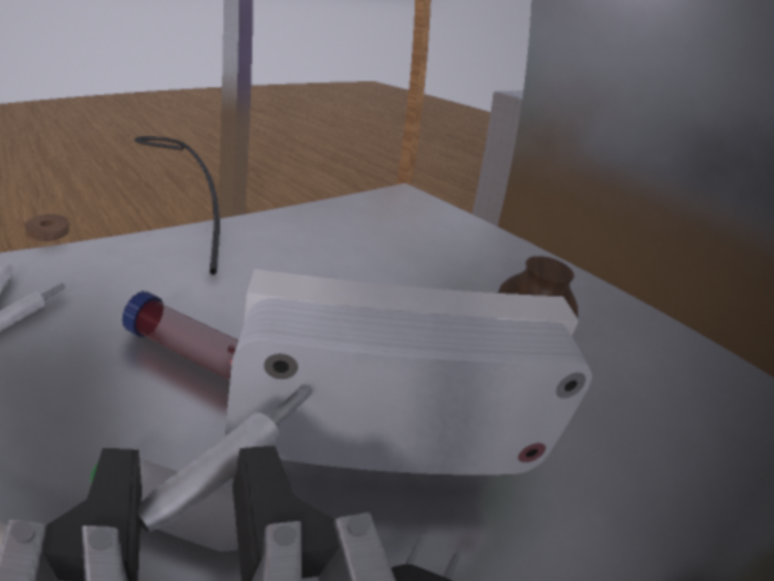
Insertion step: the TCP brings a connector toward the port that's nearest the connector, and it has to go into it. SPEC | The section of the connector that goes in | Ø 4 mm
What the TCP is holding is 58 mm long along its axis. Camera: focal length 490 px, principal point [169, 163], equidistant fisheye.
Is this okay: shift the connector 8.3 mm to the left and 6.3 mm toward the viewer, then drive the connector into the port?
No. Swing the connector's rear end 31° to the right and 4° toward the viewer, pivoting on its tip. Then make that move, and push it straight in.

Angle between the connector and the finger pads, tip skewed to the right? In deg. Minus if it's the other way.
49
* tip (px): [307, 388]
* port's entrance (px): [280, 366]
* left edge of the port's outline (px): [272, 365]
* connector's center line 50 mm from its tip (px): [169, 502]
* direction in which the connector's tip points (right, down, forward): [0.76, -0.27, 0.60]
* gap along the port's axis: 0.9 mm
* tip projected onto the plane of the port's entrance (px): [307, 386]
